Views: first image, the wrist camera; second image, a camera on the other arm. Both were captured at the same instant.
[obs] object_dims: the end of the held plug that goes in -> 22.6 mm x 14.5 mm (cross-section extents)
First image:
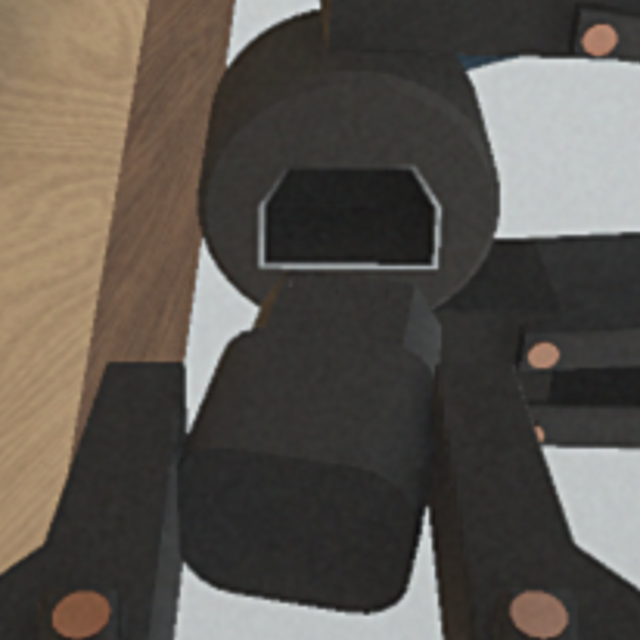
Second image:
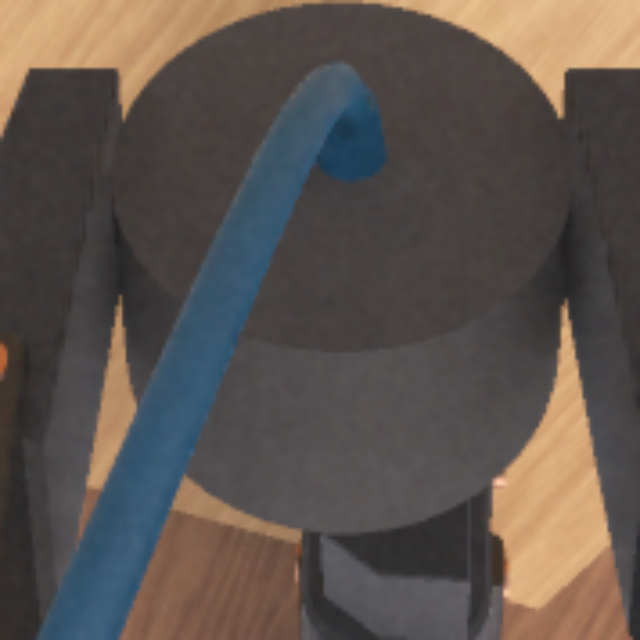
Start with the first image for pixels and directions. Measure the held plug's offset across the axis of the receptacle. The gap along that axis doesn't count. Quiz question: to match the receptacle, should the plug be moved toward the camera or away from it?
Toward it

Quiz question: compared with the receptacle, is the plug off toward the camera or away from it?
Away from it

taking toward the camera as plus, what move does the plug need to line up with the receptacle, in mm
+4.7 mm

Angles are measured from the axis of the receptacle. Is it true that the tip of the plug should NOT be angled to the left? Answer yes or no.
no

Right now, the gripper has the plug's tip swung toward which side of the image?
Right

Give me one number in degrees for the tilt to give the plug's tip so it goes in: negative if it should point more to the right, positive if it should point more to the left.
+11°

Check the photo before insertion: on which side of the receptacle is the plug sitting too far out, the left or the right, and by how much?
The left, 0.6 mm

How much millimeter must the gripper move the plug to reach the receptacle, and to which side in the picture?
0.6 mm to the right
